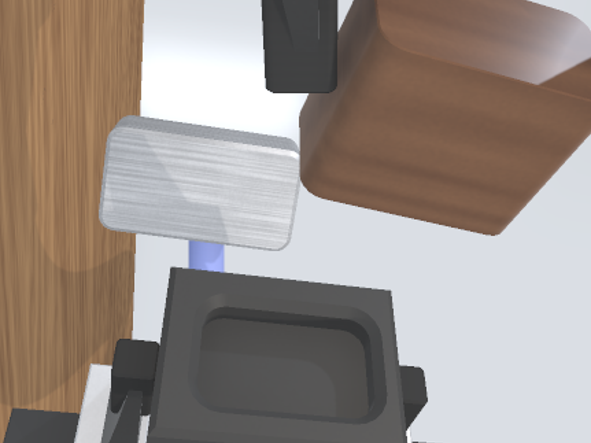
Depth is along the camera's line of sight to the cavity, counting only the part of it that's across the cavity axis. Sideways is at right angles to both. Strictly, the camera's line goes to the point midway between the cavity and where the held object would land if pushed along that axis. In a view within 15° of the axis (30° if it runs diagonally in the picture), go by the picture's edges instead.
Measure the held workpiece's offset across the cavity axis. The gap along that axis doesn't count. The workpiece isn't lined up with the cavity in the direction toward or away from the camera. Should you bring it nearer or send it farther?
Nearer

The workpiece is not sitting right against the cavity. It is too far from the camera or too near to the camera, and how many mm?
Too far from the camera, by 5.3 mm.

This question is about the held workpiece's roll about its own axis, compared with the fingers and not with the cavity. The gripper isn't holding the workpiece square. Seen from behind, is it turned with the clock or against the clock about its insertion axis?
It's turned against the clock.

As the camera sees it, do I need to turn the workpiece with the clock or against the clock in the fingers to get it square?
with

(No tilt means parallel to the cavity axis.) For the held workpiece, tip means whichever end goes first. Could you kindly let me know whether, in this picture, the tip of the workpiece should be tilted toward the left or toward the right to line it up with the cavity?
The tip should be tilted toward the right.

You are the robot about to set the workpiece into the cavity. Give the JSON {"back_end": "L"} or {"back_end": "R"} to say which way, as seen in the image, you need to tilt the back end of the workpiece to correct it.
{"back_end": "L"}

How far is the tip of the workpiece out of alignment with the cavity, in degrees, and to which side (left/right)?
7.6 degrees, left

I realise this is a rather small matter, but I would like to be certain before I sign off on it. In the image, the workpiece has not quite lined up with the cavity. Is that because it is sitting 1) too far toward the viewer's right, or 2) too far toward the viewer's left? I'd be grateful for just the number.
1
